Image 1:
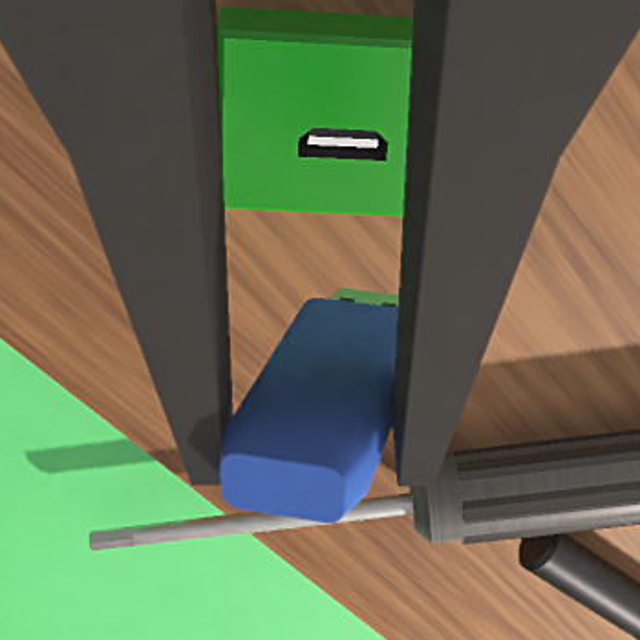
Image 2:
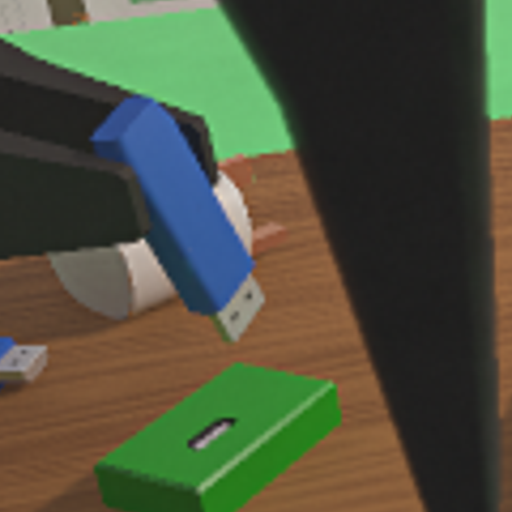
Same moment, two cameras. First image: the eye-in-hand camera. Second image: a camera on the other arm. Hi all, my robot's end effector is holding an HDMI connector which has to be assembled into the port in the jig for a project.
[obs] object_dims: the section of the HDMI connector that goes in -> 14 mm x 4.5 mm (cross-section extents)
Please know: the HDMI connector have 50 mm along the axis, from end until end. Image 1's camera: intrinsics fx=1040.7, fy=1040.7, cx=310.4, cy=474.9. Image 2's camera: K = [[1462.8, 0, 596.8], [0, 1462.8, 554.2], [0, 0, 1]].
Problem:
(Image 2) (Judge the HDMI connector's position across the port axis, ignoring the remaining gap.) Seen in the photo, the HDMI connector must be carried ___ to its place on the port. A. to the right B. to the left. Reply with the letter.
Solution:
B
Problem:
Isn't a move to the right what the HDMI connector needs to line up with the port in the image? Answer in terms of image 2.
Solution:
No
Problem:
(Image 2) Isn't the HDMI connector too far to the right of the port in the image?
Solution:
Yes
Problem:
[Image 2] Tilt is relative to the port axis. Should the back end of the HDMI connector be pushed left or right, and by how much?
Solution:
Right, 16.7°
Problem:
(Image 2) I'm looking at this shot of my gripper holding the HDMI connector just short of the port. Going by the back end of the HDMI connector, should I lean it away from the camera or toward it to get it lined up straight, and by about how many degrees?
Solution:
Away from the camera, 7.6°
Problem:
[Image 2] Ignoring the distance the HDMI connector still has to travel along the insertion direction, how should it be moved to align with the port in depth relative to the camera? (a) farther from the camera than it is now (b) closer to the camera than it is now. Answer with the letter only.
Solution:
a
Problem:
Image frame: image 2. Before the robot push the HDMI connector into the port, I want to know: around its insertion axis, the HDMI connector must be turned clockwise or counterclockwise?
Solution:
Clockwise
